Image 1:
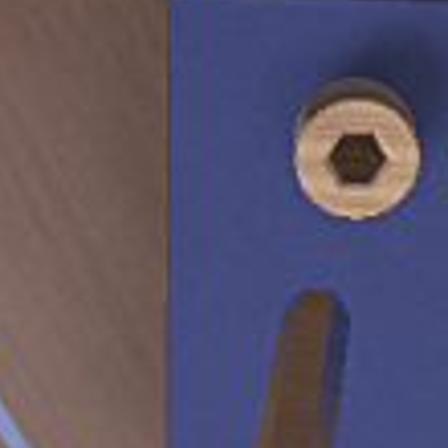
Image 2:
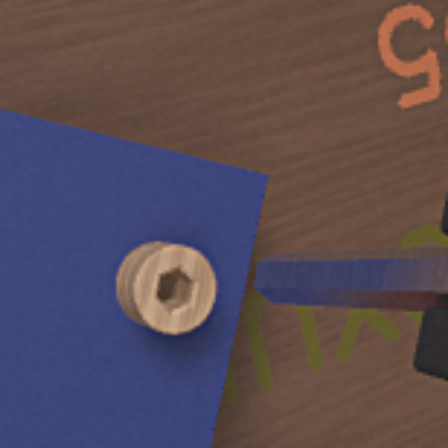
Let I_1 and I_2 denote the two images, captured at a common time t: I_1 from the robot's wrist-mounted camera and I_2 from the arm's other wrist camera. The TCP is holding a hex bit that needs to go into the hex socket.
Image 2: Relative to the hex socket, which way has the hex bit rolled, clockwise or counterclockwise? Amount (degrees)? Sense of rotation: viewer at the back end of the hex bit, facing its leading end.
1 degree counterclockwise

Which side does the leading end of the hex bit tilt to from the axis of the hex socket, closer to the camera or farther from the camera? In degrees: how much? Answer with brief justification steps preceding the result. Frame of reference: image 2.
If it were straight, the hex bit would be seen about 29° from end-on
It's seen about 26° from end-on
Its back end leans 29 - 26 = 3° closer to the camera, so its leading end points farther from the camera
So: 3 degrees farther

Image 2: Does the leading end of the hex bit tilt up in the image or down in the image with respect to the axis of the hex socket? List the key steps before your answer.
Leading end at [274, 278]
30 mm back along its center line: [372, 278]
If it were straight, that would be at [380, 301]
The difference has a component of 19.7 px up in the image
At about 7.45 px/mm, that's 19.7 / 7.45 = 2.6 mm
Its back end leans asin(2.6 / 30) = 5° that way, so its leading end points down in the image
So: Down

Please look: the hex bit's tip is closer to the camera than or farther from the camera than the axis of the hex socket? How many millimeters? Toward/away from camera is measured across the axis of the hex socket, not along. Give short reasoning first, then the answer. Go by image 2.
Image 2: leading end at [274, 278], hex socket at [177, 290]
Image 1: leading end at [316, 314], hex socket at [357, 159]
Let g be the gap along the axis, d the offset away from image 2's camera, and s the offset downward in image 2
s ≈ -6.2 mm
In image 2 it looks 14.3 mm out along the axis: 0.42 g + 0.91 d + 0.03 s = 14.3
In image 1 it looks 17.0 mm out along the axis: 0.31 g - 0.93 d + 0.21 s = 17.0
Solving: g = 44.8 mm, d = -4.8 mm
So: 4.8 mm closer
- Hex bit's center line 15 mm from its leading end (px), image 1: [306, 376]
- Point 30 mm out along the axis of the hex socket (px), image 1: [367, 235]
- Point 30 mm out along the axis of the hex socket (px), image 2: [247, 310]
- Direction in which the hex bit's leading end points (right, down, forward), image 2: [-0.32, 0.00, 0.95]
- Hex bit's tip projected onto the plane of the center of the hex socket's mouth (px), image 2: [163, 254]
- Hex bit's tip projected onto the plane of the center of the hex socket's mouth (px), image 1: [310, 187]
